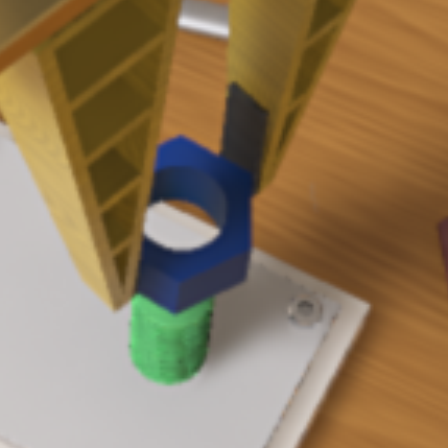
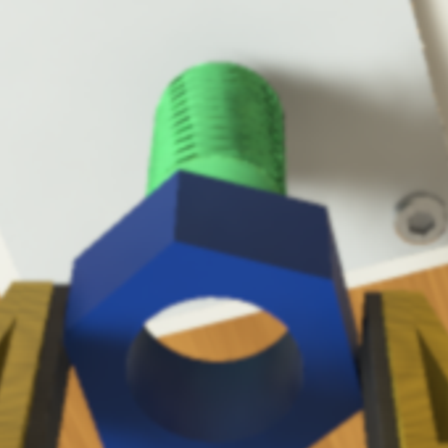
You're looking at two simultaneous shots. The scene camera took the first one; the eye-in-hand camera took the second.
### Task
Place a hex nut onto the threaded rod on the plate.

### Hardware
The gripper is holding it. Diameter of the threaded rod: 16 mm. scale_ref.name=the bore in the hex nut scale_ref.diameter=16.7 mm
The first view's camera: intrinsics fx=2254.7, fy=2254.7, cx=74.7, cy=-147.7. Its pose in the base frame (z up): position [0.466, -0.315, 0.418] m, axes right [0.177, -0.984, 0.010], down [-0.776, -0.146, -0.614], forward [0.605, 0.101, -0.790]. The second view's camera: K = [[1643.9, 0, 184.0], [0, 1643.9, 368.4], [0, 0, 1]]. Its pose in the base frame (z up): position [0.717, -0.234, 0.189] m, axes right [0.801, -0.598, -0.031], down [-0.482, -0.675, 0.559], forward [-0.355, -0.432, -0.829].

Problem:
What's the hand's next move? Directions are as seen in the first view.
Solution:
Shift the hex nut 0.6 mm right and 1.0 mm towards the camera. Then slide it straight on.
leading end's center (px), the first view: x=175, y=241
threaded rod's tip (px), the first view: x=174, y=289
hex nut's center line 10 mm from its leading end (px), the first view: x=179, y=216
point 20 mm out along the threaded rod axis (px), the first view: x=179, y=238
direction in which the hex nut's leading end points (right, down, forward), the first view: [-0.03, 0.59, 0.80]
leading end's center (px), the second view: x=217, y=293
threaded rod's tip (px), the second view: x=215, y=220
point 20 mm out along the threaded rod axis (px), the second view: x=212, y=318
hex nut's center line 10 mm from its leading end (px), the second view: x=215, y=350
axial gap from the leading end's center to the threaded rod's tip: 16.9 mm
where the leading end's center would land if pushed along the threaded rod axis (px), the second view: x=219, y=212
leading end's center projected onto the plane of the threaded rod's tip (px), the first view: x=171, y=284
